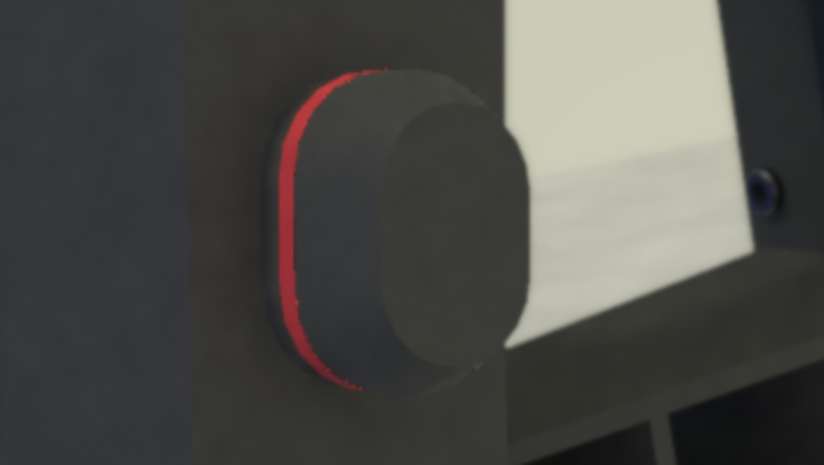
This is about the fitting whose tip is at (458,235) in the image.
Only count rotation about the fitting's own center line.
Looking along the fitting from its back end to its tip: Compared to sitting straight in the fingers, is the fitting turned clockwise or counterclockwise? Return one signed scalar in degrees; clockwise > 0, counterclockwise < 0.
-13

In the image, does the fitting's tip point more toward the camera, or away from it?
Toward

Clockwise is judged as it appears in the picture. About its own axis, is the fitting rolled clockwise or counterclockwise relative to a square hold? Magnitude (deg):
Clockwise, 13 degrees

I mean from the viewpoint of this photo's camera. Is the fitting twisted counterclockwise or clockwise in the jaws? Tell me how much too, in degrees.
Clockwise, 13 degrees
